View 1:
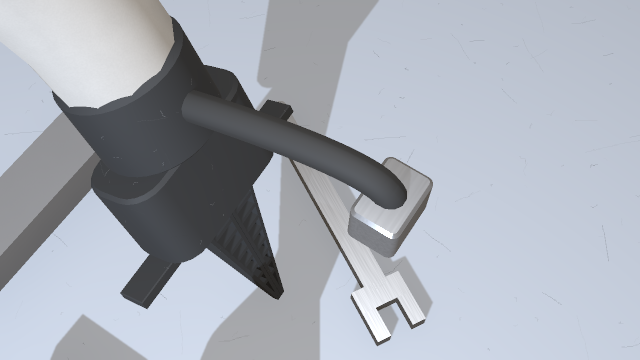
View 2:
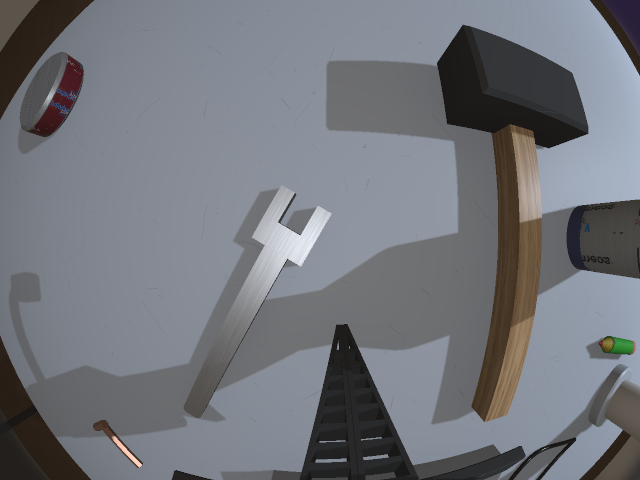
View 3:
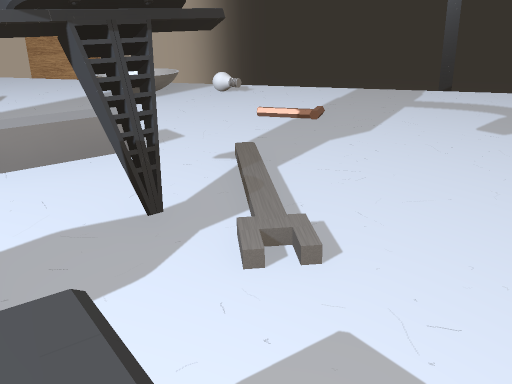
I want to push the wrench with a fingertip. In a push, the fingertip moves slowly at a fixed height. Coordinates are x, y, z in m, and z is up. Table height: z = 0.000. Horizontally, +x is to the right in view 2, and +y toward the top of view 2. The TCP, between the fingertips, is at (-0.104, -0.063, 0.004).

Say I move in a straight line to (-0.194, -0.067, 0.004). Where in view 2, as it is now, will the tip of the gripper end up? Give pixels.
(194, 325)

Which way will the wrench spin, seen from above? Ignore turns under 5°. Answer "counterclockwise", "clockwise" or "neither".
clockwise
